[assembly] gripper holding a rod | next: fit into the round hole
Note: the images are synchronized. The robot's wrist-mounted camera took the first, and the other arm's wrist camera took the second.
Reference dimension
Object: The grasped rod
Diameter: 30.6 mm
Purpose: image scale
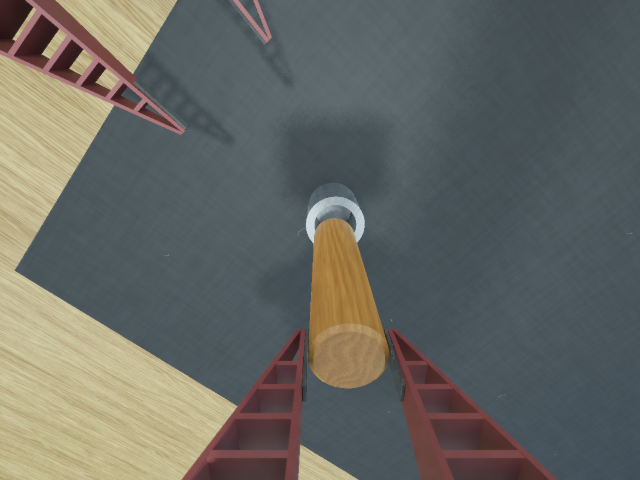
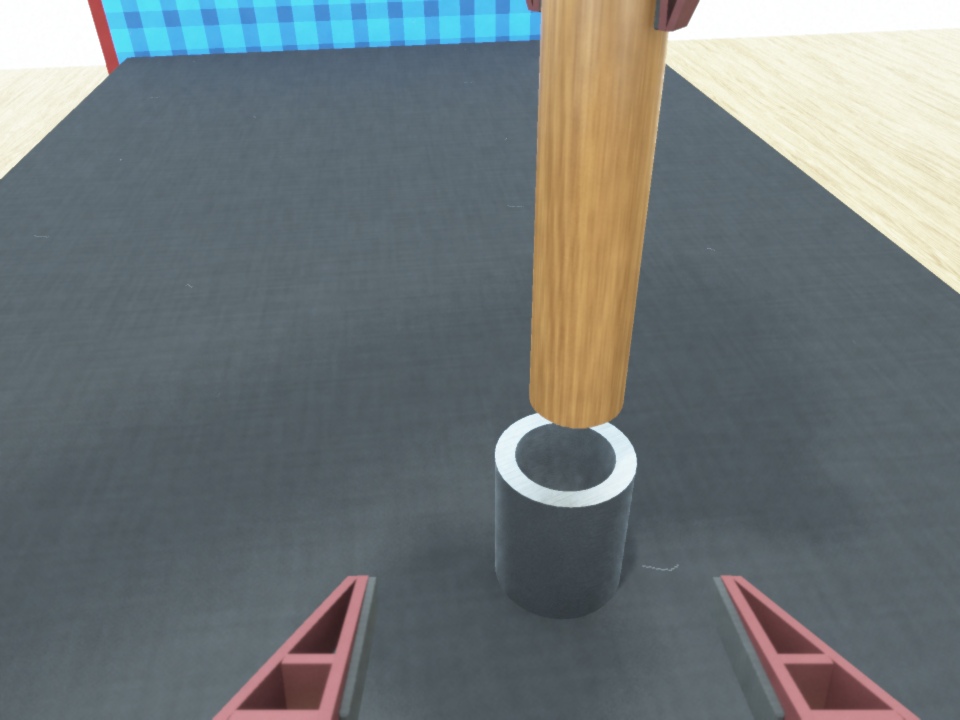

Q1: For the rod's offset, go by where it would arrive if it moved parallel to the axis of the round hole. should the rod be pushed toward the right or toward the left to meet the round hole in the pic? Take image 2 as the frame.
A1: toward the left
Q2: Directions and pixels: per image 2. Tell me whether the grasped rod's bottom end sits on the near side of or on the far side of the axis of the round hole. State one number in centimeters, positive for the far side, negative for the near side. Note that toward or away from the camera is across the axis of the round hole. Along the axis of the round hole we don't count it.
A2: -0.1
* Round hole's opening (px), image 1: (335, 225)
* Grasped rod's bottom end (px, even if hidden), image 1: (334, 236)
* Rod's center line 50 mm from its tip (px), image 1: (337, 265)
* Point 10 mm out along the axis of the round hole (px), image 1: (335, 229)
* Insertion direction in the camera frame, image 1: [0.00, -0.37, 0.93]
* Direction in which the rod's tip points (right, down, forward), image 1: [0.00, -0.36, 0.93]
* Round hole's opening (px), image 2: (565, 455)
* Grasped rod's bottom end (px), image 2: (575, 402)
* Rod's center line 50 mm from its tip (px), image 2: (586, 267)
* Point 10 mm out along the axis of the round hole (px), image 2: (566, 433)
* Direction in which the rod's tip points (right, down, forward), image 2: [0.01, 0.81, 0.58]
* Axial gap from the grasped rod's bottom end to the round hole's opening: 2.4 cm
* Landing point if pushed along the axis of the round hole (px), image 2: (571, 456)
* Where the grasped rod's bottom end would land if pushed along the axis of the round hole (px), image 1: (332, 226)
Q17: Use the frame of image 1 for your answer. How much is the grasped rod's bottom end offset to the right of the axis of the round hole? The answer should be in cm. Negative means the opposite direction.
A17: -0.2
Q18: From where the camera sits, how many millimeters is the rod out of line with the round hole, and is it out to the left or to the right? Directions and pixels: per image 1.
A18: 2 mm, to the left
